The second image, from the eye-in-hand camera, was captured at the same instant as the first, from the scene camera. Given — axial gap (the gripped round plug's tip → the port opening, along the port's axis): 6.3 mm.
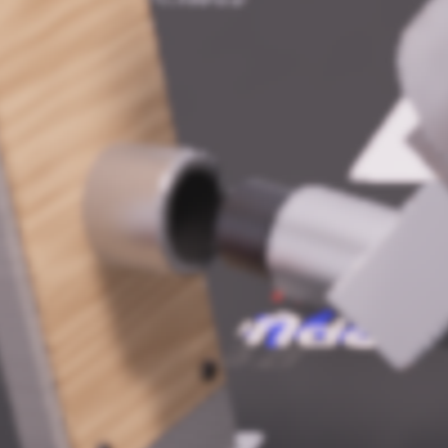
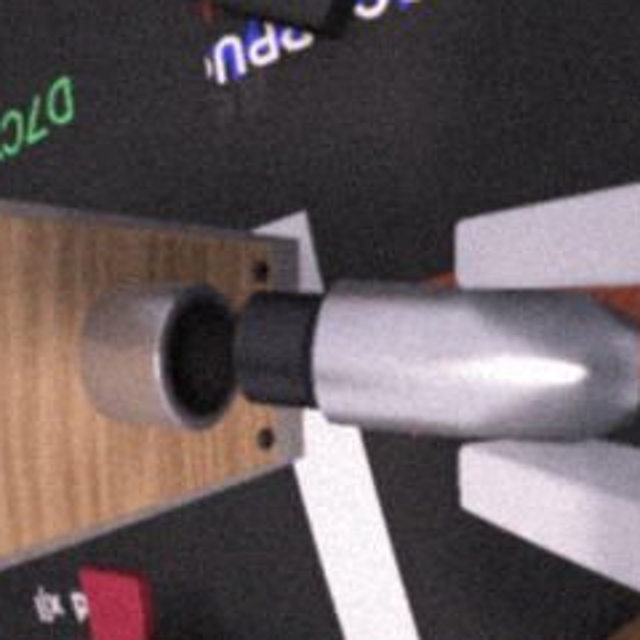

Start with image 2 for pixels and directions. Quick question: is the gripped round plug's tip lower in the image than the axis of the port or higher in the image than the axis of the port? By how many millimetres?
Higher, 2 mm

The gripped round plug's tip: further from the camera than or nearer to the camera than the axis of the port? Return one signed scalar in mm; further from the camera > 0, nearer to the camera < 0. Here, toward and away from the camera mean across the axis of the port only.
1

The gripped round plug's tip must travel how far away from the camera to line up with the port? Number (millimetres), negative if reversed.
-1

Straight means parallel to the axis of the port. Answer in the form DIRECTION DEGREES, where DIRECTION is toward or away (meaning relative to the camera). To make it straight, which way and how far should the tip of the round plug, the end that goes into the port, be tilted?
away 7

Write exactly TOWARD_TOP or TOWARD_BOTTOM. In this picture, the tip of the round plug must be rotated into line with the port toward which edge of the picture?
TOWARD_BOTTOM
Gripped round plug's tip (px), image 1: [233, 220]
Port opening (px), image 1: [194, 214]
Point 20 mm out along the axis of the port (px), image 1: [297, 229]
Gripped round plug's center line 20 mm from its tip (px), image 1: [333, 252]
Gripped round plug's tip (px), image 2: [244, 346]
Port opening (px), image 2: [203, 357]
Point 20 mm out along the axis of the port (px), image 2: [329, 360]
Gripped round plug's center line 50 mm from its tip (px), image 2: [621, 369]
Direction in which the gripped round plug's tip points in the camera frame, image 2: [-0.99, -0.04, 0.16]
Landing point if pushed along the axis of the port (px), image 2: [207, 345]
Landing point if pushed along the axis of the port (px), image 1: [201, 216]
